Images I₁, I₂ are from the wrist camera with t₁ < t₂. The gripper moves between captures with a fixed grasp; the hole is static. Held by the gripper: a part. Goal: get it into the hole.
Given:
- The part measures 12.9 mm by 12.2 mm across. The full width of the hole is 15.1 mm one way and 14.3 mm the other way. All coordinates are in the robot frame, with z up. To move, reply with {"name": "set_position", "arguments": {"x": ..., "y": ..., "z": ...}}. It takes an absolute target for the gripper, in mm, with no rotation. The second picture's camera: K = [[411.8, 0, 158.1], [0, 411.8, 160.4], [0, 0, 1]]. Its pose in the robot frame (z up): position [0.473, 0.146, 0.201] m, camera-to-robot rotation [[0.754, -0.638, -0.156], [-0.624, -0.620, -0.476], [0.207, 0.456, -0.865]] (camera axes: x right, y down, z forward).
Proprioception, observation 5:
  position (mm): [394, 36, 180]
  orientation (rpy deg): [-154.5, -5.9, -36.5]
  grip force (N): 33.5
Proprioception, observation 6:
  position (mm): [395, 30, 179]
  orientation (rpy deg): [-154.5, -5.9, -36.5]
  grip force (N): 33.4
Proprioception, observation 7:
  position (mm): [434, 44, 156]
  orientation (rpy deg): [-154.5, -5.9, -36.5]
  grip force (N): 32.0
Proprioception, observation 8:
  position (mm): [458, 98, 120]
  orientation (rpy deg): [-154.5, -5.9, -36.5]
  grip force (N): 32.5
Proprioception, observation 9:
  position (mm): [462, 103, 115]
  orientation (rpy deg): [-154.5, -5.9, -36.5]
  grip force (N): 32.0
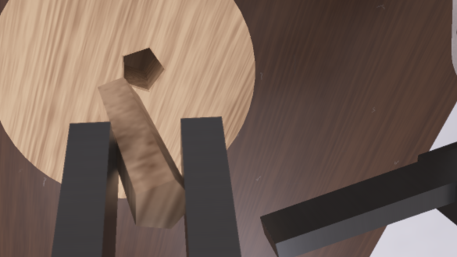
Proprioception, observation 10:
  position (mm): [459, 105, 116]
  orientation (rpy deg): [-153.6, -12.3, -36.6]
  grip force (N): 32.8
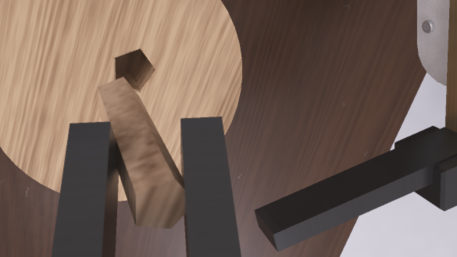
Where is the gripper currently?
[459, 105, 116]
